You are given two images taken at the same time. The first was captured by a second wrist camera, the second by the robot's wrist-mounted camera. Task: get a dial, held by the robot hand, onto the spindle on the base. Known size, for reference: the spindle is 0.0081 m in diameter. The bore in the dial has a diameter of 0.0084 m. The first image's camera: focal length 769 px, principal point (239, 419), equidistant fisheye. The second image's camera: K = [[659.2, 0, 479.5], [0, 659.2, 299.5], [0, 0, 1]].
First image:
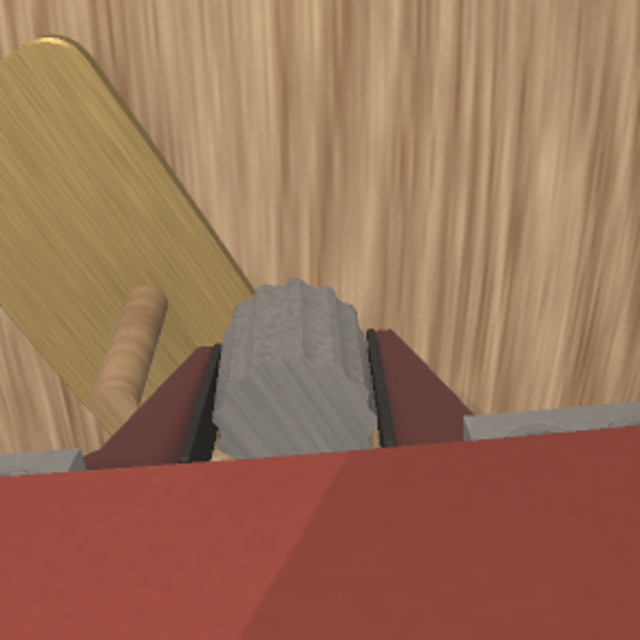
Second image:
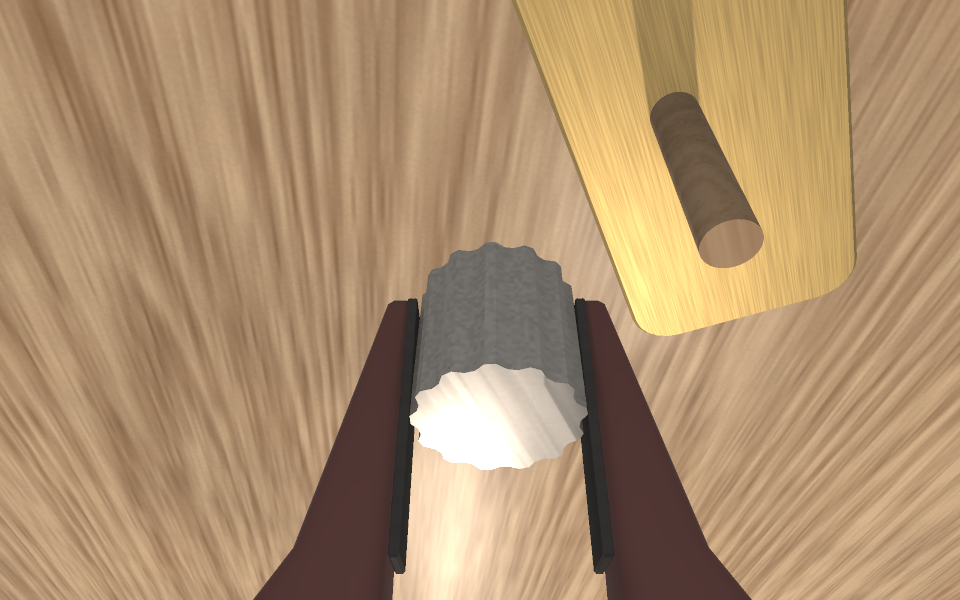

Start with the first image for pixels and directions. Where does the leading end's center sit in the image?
(294, 341)

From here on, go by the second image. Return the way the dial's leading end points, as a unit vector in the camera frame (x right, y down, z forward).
[0.01, -0.69, 0.72]

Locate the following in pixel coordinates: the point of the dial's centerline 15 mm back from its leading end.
(497, 386)

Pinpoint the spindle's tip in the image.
(731, 244)

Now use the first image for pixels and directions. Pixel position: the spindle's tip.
(112, 406)

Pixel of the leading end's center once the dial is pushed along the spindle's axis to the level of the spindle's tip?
(294, 338)

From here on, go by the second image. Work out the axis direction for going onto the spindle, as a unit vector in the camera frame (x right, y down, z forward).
[0.00, -0.69, 0.72]

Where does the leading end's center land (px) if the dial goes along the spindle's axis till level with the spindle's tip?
(497, 295)

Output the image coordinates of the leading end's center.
(497, 300)

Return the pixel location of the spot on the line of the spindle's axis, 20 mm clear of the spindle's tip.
(782, 363)

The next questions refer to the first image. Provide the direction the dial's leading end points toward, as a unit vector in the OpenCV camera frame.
[0.05, -0.60, 0.80]

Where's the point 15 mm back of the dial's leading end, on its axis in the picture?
(294, 402)

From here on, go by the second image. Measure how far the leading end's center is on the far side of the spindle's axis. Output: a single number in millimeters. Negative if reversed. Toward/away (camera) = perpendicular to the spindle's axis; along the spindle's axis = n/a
0.2
